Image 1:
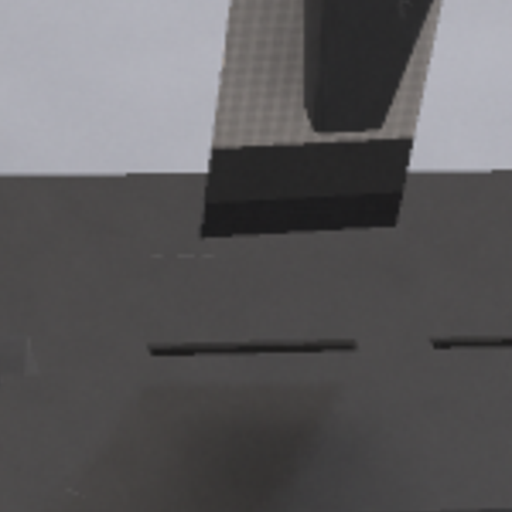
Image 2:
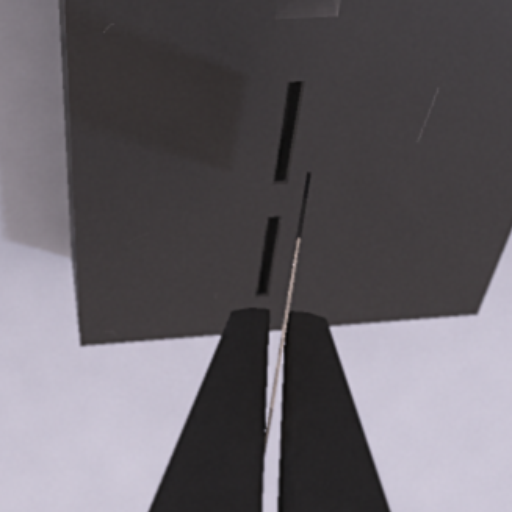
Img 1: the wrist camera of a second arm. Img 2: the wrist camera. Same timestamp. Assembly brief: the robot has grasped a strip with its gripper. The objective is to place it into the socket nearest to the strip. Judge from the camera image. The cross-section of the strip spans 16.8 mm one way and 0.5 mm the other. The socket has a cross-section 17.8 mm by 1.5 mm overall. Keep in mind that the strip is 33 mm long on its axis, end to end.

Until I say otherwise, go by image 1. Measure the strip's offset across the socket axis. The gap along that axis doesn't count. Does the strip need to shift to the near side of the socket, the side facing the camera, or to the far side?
near
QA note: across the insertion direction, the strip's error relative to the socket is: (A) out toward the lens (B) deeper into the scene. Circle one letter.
B
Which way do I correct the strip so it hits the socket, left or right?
left
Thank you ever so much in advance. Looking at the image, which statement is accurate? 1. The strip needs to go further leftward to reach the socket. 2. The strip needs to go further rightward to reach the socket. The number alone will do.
1
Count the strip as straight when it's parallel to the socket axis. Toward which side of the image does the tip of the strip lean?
Left
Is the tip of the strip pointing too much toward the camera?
No
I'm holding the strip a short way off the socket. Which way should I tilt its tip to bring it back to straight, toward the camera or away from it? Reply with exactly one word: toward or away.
toward
